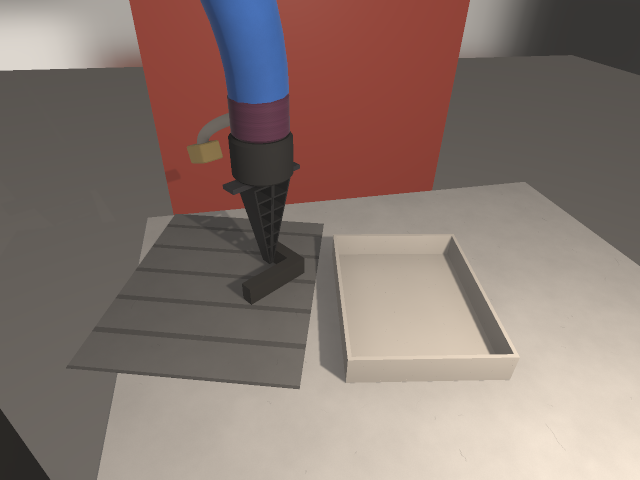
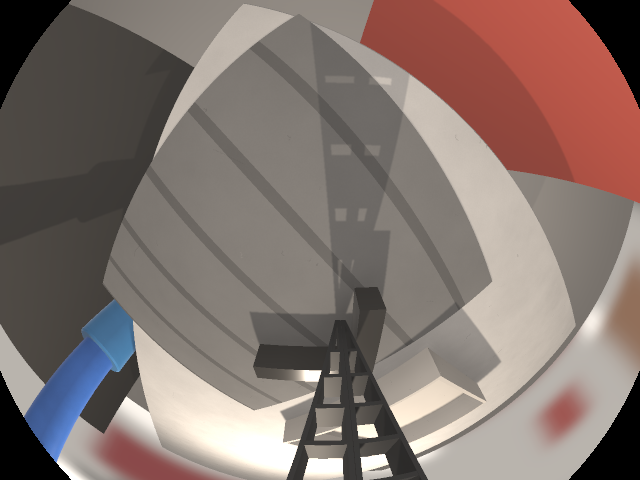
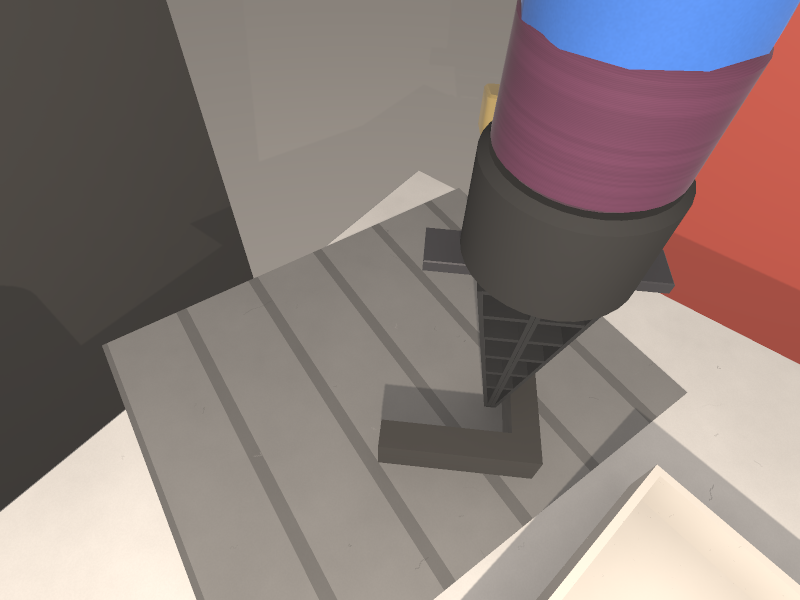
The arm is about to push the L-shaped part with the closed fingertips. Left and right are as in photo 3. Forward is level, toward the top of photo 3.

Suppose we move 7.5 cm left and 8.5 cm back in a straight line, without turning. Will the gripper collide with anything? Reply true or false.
true
